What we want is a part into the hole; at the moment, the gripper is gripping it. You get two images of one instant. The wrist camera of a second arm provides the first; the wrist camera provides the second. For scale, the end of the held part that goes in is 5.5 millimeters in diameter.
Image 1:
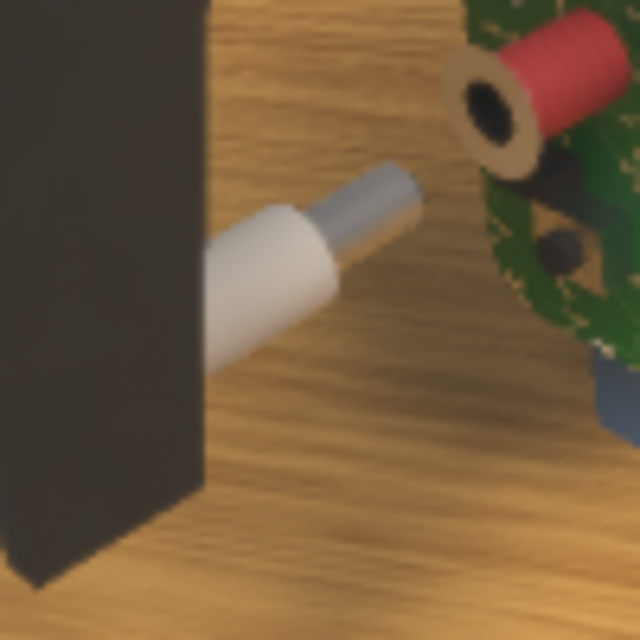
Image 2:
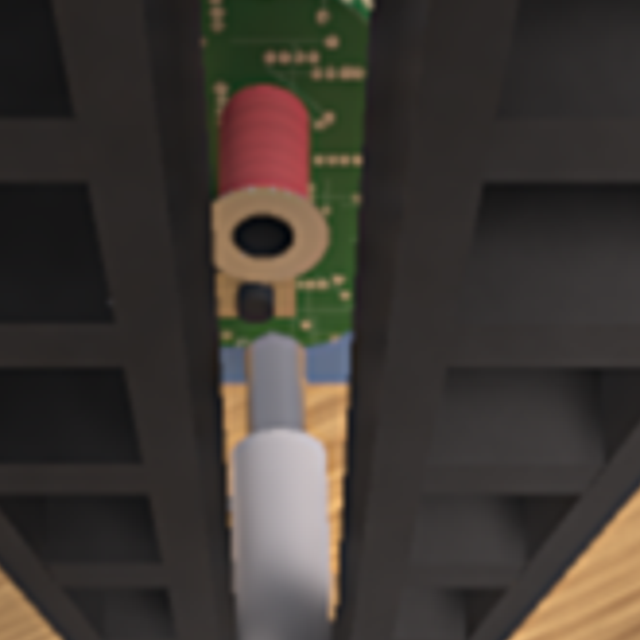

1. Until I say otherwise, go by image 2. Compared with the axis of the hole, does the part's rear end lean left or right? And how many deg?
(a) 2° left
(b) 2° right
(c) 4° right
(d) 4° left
b

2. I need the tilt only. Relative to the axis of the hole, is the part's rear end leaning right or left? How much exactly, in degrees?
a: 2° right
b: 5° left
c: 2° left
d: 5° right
a

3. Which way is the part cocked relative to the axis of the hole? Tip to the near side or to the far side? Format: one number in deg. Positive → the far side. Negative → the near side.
-1

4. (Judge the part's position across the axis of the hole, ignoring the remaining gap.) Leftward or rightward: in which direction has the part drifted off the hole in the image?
Rightward

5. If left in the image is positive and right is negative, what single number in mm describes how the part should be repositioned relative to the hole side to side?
+1 mm

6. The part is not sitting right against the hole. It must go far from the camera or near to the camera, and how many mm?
Near to the camera, by 2 mm.

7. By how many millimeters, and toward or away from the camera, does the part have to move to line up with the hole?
2 mm toward the camera.
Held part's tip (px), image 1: [407, 189]
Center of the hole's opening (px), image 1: [489, 112]
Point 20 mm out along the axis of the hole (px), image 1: [294, 218]
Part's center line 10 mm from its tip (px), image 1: [309, 248]
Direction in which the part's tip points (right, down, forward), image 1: [0.67, -0.41, 0.62]
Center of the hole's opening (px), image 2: [263, 236]
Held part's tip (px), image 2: [274, 347]
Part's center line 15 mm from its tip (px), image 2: [279, 498]
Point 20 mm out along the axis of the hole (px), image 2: [262, 434]
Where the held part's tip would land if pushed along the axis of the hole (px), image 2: [274, 252]
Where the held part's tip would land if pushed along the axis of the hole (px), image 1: [500, 137]

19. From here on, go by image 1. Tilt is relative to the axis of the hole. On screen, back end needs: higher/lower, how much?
Higher, 2°

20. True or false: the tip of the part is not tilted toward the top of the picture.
False
